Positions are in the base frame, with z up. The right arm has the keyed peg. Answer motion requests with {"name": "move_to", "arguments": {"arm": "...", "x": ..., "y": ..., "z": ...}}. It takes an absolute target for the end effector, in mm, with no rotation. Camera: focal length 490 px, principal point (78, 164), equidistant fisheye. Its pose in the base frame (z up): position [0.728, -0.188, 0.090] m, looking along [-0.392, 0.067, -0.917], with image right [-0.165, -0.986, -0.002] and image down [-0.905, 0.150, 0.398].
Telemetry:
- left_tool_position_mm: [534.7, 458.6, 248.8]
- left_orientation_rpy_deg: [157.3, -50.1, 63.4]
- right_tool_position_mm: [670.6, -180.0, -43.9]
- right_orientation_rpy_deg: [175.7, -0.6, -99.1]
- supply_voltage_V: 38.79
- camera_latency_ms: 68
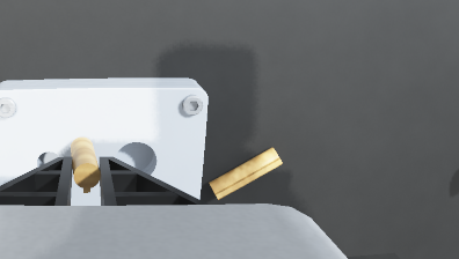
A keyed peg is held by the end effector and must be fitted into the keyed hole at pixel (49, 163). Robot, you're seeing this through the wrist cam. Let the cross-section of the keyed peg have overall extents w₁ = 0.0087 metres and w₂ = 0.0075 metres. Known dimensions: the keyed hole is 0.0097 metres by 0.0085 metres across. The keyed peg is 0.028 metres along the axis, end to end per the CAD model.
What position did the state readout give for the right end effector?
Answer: [670.6, -180.0, -43.9]
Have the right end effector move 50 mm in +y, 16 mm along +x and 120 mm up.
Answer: {"name": "move_to", "arguments": {"arm": "right", "x": 686.6, "y": -130.0, "z": 76.1}}
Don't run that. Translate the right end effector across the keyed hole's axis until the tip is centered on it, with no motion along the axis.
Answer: {"name": "move_to", "arguments": {"arm": "right", "x": 666.2, "y": -168.2, "z": -43.9}}
